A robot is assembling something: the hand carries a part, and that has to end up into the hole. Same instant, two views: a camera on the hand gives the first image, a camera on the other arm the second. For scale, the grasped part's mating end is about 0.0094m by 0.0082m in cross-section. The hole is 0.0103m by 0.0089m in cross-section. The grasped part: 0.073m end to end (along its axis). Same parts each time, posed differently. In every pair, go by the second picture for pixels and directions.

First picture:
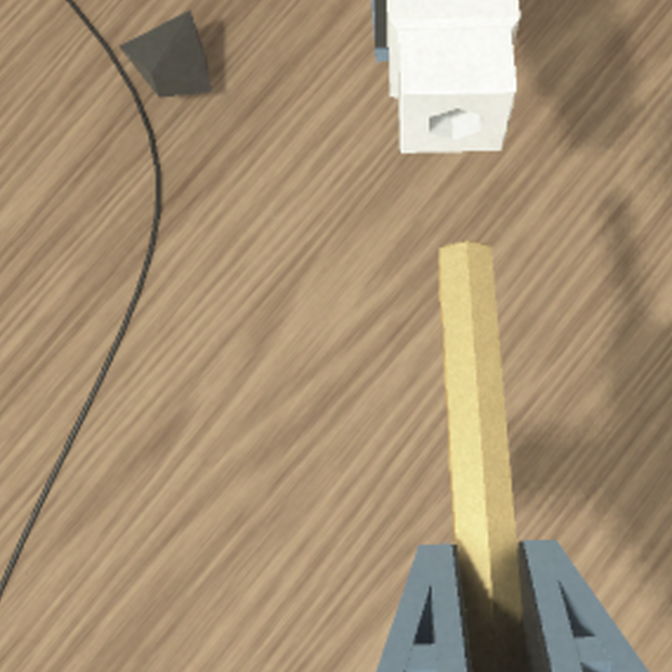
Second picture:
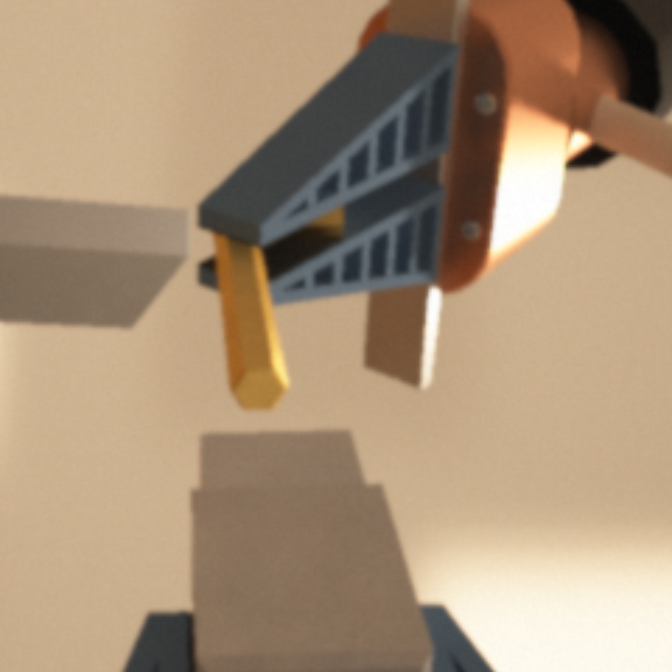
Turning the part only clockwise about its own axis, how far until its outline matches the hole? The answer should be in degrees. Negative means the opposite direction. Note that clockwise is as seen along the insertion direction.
0.0
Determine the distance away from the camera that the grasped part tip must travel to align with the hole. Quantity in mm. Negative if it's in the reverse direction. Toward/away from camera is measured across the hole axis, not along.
0
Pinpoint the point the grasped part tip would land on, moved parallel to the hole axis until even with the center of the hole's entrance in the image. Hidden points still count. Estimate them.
(273, 486)

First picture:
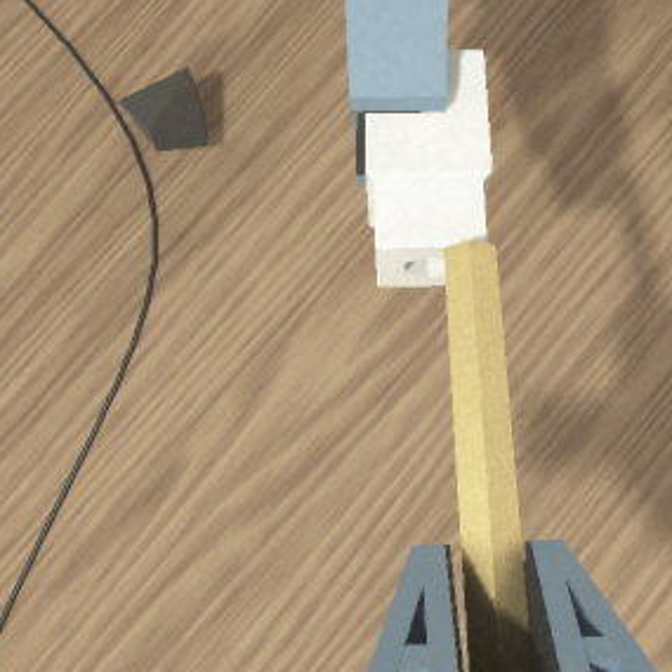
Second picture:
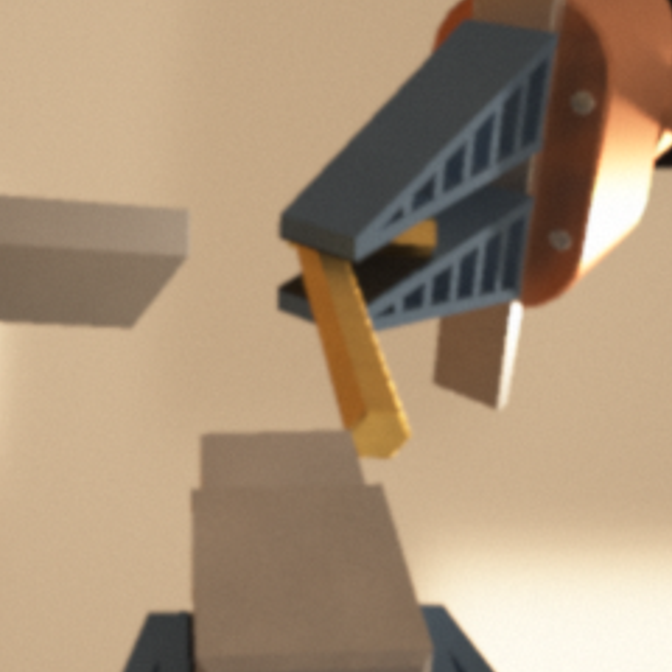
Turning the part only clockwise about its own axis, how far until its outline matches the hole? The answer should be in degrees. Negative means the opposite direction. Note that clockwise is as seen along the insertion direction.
6.0
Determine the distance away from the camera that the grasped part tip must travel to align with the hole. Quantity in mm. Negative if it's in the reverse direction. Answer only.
2
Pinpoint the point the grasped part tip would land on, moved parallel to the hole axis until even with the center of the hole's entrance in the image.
(382, 448)
